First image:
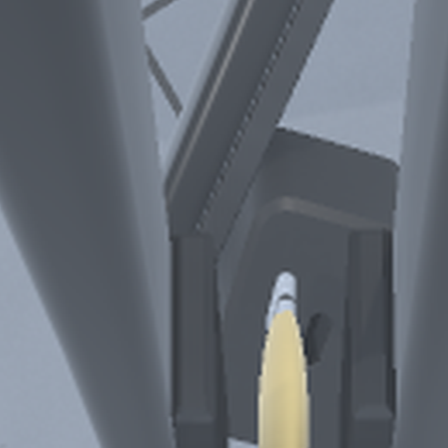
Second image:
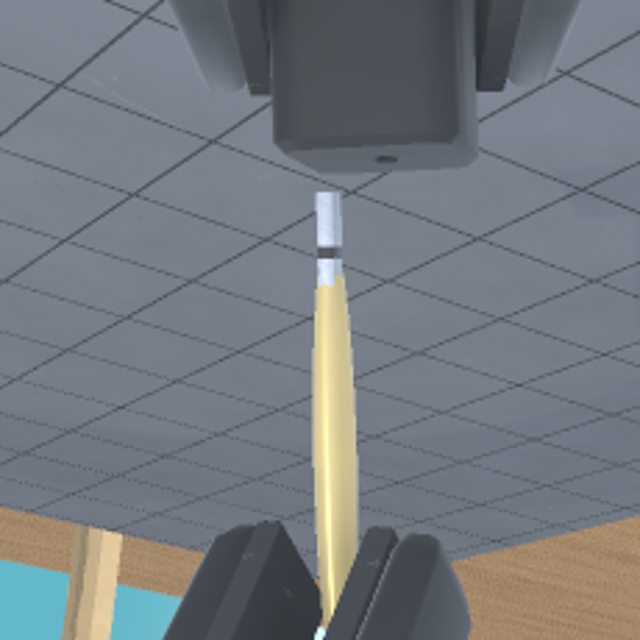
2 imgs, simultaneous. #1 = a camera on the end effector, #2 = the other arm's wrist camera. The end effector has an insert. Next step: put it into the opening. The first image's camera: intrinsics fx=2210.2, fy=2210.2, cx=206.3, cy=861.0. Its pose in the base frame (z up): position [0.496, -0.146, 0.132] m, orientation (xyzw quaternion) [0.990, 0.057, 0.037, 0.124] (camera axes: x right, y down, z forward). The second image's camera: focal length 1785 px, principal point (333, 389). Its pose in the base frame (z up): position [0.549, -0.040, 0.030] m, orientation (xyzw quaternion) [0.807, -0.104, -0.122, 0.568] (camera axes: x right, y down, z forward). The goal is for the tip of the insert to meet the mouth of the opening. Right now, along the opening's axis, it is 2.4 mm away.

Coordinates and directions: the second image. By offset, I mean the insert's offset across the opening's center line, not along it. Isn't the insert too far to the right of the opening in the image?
No

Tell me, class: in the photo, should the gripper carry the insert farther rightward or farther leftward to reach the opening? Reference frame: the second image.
It should carry it farther rightward.

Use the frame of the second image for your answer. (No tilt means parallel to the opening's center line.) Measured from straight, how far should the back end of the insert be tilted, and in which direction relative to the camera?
3°, toward the camera

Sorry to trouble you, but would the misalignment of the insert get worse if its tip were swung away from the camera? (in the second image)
No

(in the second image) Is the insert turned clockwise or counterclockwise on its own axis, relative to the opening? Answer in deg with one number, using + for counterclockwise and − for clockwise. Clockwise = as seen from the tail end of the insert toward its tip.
3

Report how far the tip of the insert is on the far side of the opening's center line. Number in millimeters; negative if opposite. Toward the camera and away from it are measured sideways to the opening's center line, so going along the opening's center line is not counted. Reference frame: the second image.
-3

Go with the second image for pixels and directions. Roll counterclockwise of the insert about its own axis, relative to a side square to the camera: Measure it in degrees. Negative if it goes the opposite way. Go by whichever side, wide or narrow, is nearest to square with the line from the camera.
13

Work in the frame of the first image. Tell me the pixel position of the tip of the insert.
(281, 296)

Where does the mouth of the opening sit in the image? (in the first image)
(314, 340)

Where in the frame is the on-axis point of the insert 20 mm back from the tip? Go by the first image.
(282, 430)

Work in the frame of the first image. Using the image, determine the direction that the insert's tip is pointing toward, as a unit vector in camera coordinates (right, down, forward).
[0.02, -0.61, 0.79]

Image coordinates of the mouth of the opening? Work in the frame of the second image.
(385, 159)

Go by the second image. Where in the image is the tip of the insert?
(328, 192)

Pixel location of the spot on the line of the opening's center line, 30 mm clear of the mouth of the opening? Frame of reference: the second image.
(400, 587)

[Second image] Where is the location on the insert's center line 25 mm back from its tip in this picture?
(337, 554)

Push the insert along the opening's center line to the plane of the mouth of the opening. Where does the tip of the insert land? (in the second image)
(327, 157)

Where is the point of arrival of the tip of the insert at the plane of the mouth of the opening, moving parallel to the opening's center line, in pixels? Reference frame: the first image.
(279, 283)

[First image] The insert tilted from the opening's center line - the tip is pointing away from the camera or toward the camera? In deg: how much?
Toward, 2 deg

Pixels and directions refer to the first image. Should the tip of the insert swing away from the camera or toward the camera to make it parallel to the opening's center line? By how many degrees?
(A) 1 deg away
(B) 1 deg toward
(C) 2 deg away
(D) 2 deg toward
C
